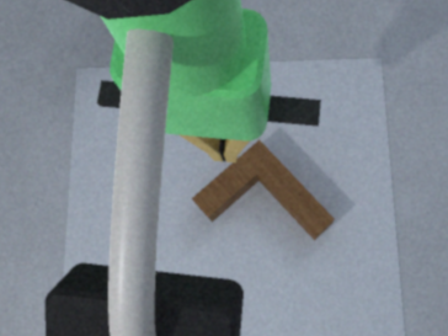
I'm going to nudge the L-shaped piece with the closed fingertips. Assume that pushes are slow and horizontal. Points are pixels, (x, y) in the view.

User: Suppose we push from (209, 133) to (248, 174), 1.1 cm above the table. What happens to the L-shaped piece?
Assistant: It slides along with almost no turn.
